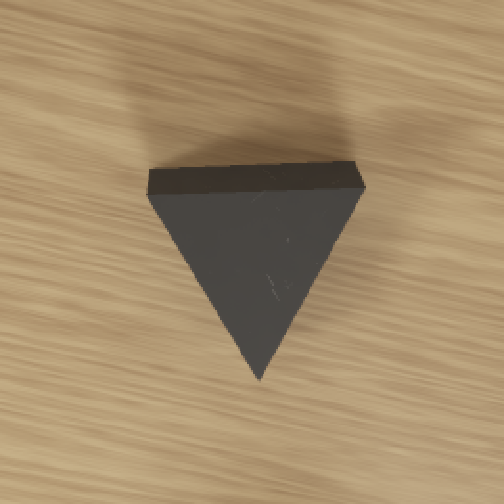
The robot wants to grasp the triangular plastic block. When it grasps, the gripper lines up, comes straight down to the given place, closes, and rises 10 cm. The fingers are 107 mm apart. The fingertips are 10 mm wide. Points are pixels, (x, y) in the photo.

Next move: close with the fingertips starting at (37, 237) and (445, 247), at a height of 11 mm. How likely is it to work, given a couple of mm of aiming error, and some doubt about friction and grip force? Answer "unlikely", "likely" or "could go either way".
could go either way
